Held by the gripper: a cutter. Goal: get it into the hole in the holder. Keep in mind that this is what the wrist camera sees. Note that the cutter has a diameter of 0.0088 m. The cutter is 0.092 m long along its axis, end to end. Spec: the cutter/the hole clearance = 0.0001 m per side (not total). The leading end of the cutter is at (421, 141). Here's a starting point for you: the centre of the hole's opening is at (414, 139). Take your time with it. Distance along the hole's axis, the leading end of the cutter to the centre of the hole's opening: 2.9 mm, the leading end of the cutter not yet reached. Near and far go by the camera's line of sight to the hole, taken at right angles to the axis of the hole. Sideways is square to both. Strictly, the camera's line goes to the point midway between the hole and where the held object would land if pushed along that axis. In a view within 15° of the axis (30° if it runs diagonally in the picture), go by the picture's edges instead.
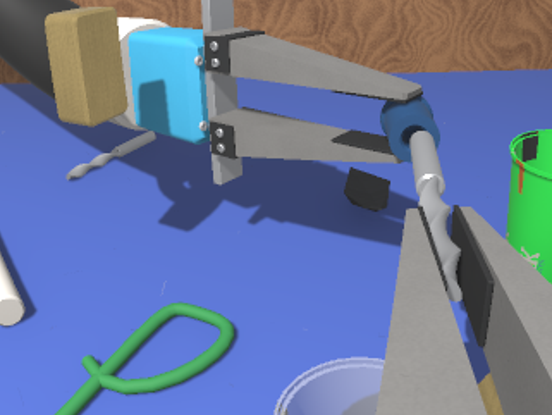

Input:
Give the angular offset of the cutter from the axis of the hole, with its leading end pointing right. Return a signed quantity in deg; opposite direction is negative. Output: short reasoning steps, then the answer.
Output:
Leading end at (421, 141)
50 mm back along its center line: (433, 201)
If it were straight, that would be at (446, 200)
The difference has a component of 12.3 px left
At about 3.6 px/mm, that's 12.3 / 3.6 = 3.4 mm
Its back end leans asin(3.4 / 50) = 4° that way, so its leading end points right
=> 4
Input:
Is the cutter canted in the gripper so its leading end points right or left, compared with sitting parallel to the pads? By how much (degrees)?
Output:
4 degrees right
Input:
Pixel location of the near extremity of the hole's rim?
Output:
(410, 128)
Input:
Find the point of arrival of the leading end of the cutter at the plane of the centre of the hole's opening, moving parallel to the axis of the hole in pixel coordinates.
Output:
(420, 138)
